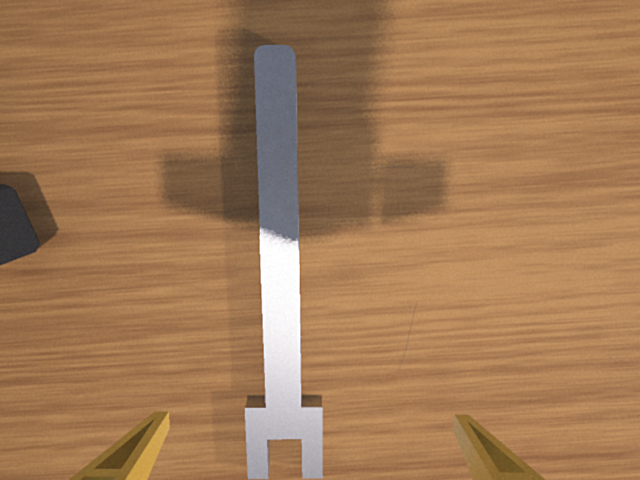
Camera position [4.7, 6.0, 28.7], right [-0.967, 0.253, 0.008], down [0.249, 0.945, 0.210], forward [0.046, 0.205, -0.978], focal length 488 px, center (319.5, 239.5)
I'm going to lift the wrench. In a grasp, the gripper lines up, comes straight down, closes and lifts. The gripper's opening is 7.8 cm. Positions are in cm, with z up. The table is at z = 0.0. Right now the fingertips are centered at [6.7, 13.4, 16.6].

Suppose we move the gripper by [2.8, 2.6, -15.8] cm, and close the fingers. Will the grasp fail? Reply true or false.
false
